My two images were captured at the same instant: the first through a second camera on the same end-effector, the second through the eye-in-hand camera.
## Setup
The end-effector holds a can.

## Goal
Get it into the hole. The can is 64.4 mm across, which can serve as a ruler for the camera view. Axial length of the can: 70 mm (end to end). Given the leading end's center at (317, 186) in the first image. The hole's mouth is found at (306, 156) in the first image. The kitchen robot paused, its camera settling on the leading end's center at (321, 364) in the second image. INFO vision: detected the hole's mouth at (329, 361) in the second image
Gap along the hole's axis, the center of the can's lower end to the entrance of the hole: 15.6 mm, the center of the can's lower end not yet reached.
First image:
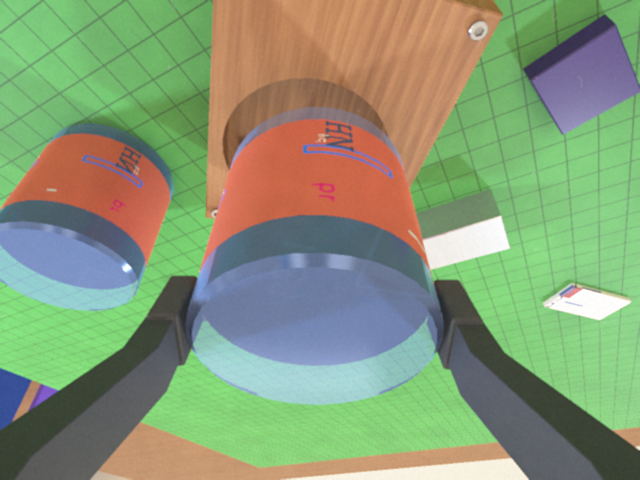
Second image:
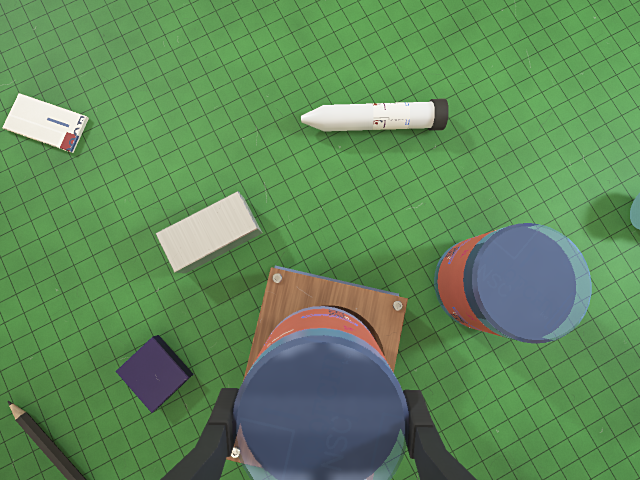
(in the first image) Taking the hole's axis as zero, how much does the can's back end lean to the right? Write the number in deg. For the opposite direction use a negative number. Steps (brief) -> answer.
Leading end at (317, 186)
50 mm back along its center line: (315, 288)
If it were straight, that would be at (313, 299)
The difference has a component of 1.0 px to the right
At about 3.44 px/mm, that's 1.0 / 3.44 = 0.3 mm
Its back end leans asin(0.3 / 50) = 0° that way
Answer: 0

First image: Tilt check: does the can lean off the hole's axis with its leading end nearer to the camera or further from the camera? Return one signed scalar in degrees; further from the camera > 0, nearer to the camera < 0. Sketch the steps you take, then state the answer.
If it were straight, the can would be seen about 42° from end-on
It's seen about 36° from end-on
Its back end leans 42 - 36 = 6° nearer to the camera, so its leading end points further from the camera
Answer: 6

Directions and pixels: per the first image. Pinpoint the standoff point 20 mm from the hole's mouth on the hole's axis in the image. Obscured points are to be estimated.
(303, 190)

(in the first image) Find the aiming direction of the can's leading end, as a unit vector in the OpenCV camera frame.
[0.01, -0.68, 0.73]

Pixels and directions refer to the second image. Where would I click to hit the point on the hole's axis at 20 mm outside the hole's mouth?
(330, 369)

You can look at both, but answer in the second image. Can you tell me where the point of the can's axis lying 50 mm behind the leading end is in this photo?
(320, 403)

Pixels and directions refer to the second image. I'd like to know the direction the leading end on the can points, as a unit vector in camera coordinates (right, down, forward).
[0.01, 0.02, 1.00]

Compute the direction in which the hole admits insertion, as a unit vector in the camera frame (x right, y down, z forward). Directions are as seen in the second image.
[-0.01, 0.13, 0.99]

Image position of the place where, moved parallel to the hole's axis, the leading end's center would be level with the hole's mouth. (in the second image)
(320, 359)

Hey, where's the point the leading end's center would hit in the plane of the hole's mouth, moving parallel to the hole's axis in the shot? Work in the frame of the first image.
(318, 159)

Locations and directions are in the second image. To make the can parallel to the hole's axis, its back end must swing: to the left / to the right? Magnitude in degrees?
Right, 1°

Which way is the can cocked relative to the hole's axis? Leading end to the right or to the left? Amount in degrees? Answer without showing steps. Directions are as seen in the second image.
Right, 1°
